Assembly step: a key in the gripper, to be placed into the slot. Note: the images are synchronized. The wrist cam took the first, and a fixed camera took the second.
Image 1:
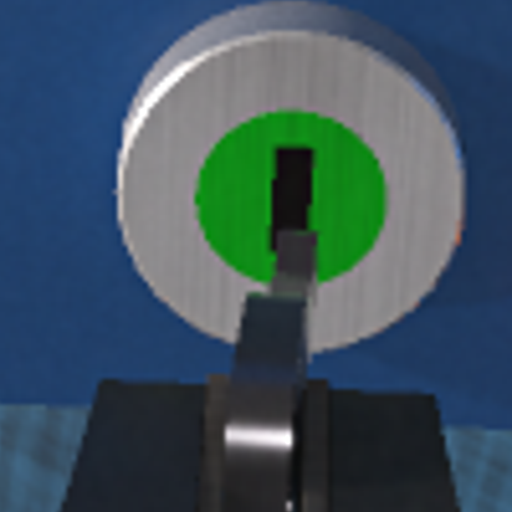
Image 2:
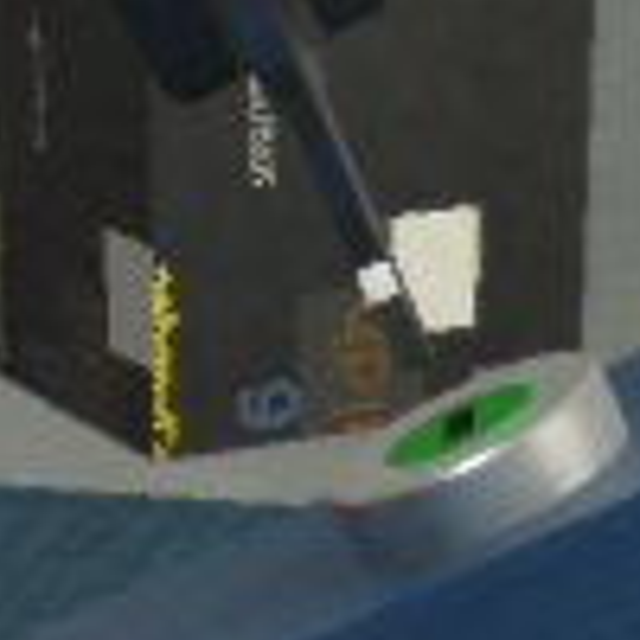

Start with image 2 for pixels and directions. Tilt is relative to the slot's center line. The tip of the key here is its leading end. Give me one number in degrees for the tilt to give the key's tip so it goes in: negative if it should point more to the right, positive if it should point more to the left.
-3°
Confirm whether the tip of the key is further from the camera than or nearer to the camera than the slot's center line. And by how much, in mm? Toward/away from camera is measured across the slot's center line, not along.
Further, 0.8 mm
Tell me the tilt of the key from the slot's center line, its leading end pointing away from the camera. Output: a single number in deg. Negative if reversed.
3
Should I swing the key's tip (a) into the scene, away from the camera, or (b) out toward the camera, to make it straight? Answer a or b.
b
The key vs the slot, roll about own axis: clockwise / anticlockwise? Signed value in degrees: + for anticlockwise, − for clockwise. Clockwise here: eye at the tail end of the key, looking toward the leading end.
1
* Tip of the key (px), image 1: (301, 245)
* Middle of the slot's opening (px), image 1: (291, 200)
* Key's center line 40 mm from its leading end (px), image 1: (260, 496)
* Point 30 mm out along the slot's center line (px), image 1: (286, 389)
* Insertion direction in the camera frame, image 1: [0.02, -0.54, 0.84]
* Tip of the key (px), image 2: (418, 364)
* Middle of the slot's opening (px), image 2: (458, 424)
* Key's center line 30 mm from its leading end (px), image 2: (285, 59)
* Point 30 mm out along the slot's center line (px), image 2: (309, 126)
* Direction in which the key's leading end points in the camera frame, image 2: [0.41, 0.85, 0.34]
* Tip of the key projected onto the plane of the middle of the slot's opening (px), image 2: (450, 426)
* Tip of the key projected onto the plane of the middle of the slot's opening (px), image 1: (302, 209)
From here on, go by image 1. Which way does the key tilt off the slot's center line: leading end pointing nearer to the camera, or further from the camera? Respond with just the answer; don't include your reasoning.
Further
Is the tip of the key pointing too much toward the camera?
No
